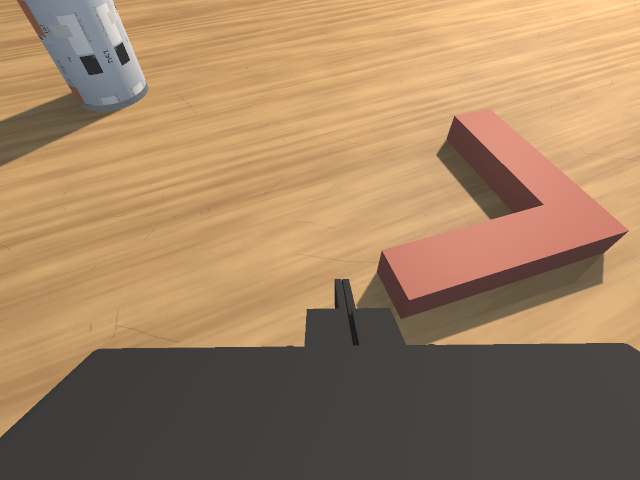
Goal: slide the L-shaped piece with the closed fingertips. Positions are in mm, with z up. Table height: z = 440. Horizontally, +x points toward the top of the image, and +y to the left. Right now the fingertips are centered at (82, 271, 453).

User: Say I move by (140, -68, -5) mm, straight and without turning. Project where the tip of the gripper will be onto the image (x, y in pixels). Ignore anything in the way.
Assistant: (430, 118)

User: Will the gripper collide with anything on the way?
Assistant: Yes.
